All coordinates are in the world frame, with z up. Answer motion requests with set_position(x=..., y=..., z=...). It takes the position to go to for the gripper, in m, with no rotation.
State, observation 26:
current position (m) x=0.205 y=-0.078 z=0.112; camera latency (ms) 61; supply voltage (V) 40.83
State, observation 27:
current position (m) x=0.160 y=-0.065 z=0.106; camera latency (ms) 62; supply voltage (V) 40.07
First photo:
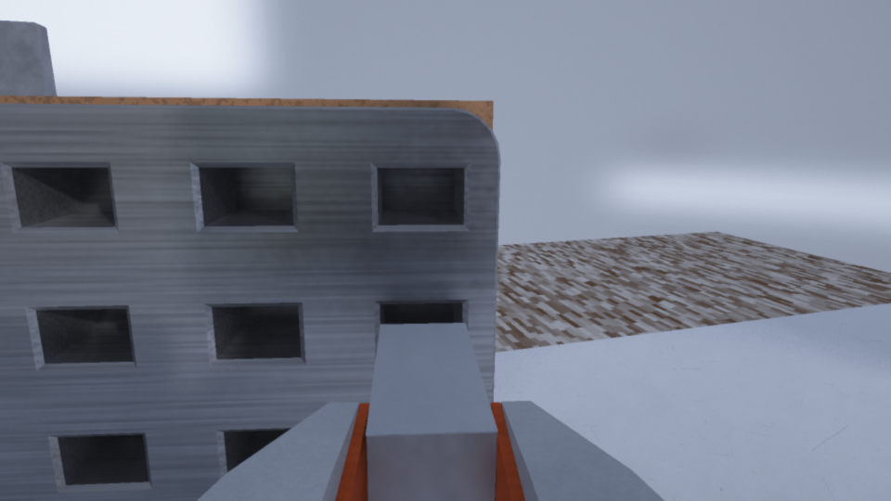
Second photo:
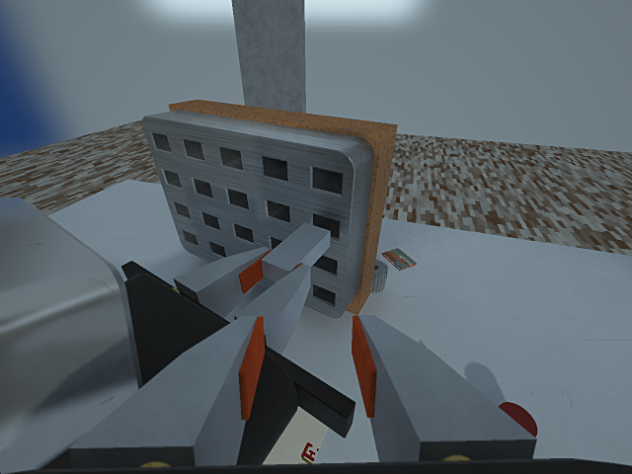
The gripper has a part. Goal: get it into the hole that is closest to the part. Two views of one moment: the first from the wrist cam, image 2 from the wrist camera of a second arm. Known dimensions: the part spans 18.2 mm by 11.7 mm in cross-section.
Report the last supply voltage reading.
40.07 V
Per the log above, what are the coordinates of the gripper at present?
x=0.160 y=-0.065 z=0.106
